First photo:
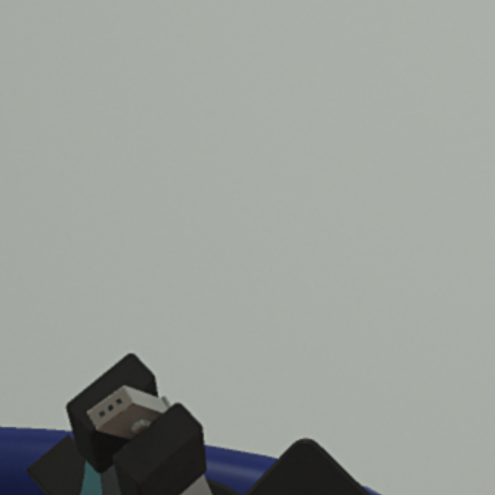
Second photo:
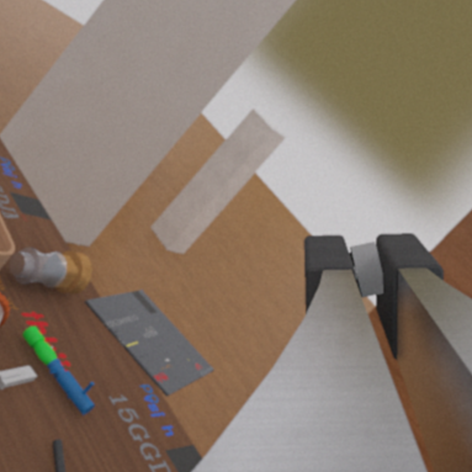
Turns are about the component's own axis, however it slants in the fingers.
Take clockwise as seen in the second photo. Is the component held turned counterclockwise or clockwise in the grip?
counterclockwise
